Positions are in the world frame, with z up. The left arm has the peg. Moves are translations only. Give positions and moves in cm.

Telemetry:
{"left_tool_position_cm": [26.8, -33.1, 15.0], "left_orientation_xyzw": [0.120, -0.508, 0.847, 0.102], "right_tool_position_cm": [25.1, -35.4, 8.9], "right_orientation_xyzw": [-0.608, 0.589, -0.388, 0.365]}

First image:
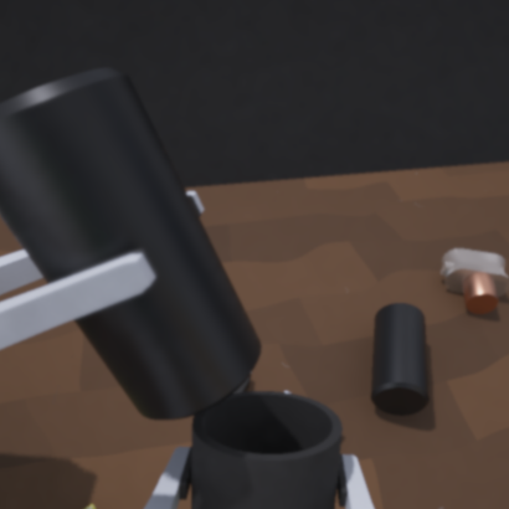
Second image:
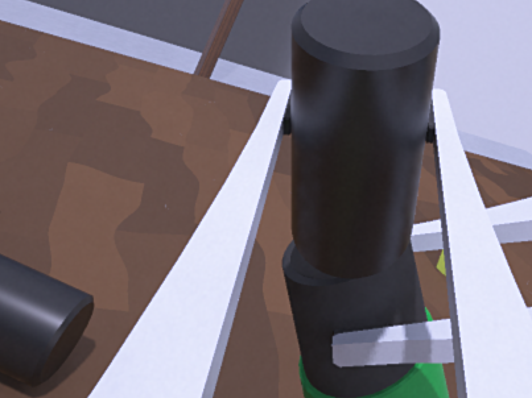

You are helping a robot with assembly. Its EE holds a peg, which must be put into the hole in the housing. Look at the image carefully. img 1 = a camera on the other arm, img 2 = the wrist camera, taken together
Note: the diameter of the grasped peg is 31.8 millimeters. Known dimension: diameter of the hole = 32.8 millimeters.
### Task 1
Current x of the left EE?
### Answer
26.8 cm

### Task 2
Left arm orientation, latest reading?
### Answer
[0.120, -0.508, 0.847, 0.102]
